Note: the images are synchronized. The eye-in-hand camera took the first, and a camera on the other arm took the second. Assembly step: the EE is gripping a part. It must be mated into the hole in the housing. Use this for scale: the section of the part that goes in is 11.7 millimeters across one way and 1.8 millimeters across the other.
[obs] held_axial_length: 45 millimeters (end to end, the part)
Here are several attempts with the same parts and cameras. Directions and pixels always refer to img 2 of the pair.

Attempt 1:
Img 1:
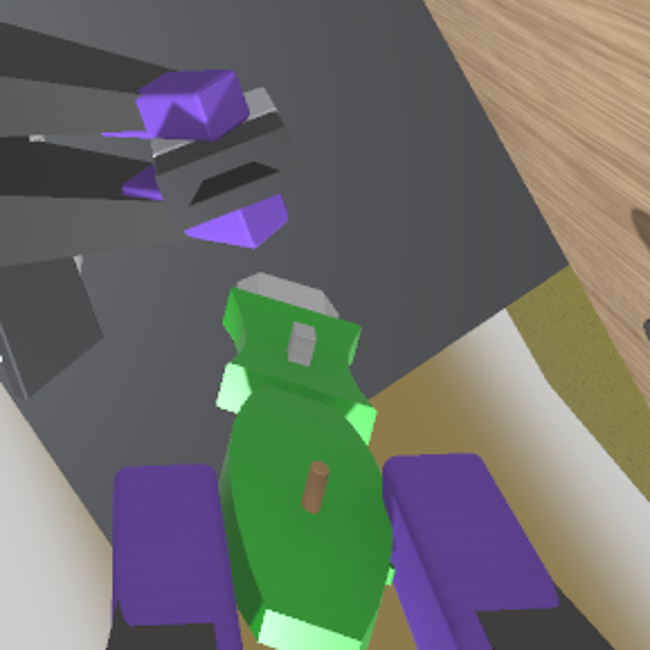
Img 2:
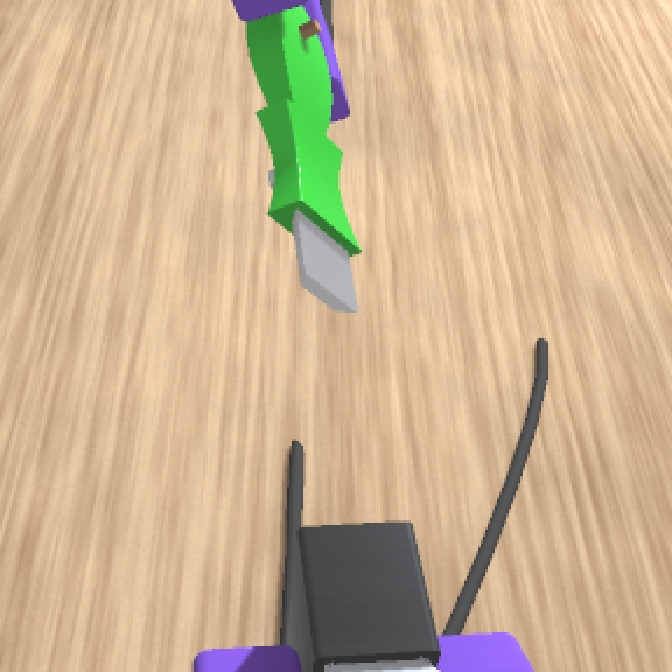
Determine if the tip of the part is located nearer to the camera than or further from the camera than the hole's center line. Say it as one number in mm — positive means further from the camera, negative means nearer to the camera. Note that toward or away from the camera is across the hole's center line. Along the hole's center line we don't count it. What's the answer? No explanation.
2.7
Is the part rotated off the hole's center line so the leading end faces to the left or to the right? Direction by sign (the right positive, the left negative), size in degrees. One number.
-1.6
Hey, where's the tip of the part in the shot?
(325, 296)

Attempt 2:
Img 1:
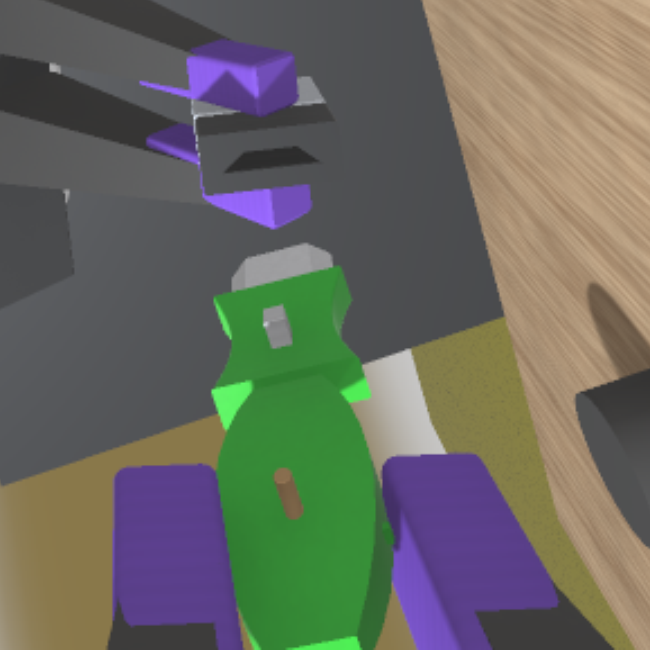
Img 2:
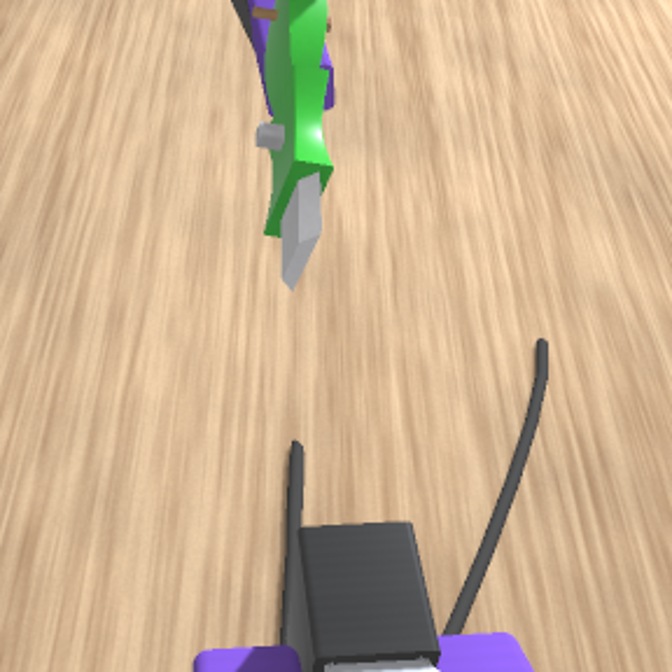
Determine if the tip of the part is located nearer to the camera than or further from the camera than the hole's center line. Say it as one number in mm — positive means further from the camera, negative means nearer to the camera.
-3.0
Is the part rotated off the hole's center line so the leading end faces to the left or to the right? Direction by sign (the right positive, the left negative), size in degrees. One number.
-7.4
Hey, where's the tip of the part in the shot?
(298, 263)
